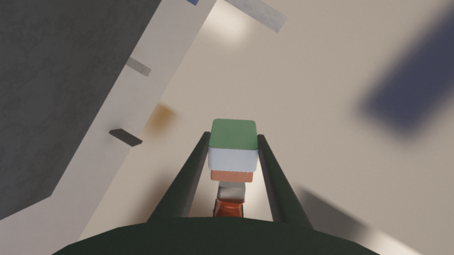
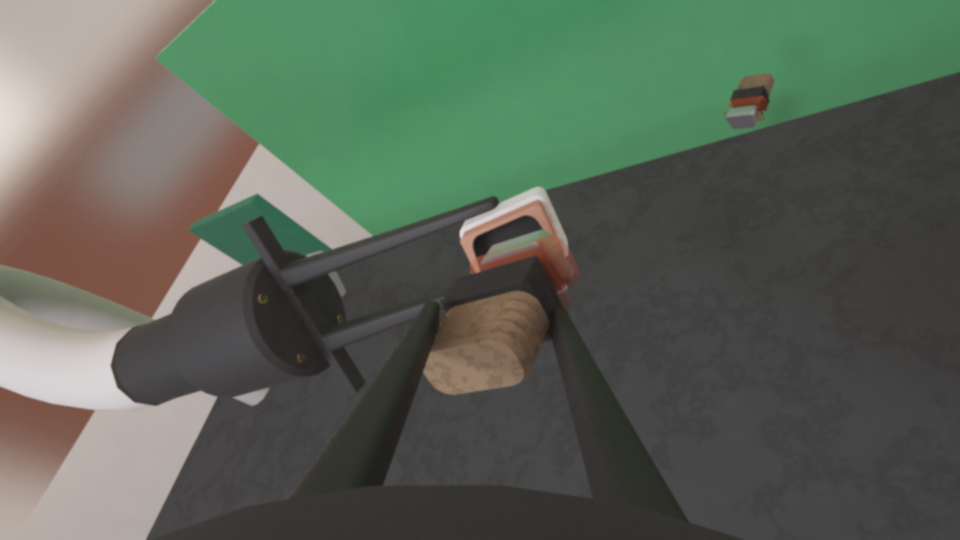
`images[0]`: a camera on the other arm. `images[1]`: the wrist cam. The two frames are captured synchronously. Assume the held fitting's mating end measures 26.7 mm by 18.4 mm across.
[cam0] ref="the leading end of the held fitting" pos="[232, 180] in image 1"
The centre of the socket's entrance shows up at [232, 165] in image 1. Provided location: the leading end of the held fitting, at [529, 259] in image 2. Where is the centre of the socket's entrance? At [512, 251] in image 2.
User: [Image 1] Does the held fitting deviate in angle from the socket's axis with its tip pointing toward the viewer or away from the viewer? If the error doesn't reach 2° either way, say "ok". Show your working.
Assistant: Tip at [232, 180]
20 mm back along its center line: [229, 206]
If it were straight, that would be at [231, 201]
The difference has a component of 6.1 px toward the viewer
At about 1.02 px/mm, that's 6.1 / 1.02 = 6.0 mm
Its back end leans asin(6.0 / 20) = 17° that way, so its tip points away from the viewer
Answer: away

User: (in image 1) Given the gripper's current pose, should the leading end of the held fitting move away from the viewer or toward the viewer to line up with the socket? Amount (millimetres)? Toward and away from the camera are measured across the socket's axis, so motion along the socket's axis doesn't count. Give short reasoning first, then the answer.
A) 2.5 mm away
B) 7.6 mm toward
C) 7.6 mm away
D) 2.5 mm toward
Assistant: Image 1: tip at [232, 180], socket at [232, 165]
Image 2: tip at [529, 259], socket at [512, 251]
Let g be the gap along the axis, d the offset away from image 1's camera, and s the offset to the right in image 1
s ≈ 0.7 mm
In image 1 it looks 10.6 mm out along the axis: 0.81 g - 0.59 d = 10.6
In image 2 it looks 5.9 mm across the axis (right is positive): 0.83 d - 0.56 s = 5.9
Solving: g = 18.6 mm, d = 7.6 mm
Answer: B

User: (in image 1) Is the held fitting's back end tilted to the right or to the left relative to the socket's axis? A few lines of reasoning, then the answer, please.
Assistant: Tip at [232, 180]
20 mm back along its center line: [229, 206]
If it were straight, that would be at [231, 201]
The difference has a component of 1.9 px to the left
At about 1.38 px/mm, that's 1.9 / 1.38 = 1.4 mm
Its back end leans asin(1.4 / 20) = 4° that way, so its tip points to the right
Answer: left
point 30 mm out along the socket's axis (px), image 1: [230, 200]
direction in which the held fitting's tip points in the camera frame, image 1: [0.12, -0.98, -0.18]
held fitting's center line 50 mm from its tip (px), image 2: [476, 355]
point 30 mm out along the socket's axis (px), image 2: [507, 282]
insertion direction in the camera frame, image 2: [0.11, -0.36, 0.93]
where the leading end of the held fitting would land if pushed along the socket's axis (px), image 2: [530, 241]
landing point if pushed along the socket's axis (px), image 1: [233, 158]

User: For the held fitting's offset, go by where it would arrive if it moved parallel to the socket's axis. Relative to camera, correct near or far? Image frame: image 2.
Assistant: Far

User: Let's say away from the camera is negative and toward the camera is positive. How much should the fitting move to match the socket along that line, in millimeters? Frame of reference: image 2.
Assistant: -4.6 mm
